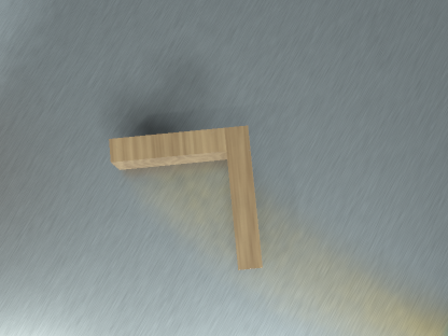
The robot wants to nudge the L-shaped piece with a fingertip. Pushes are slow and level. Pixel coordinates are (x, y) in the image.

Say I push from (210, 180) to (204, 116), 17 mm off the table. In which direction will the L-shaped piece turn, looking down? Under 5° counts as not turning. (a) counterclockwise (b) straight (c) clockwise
b
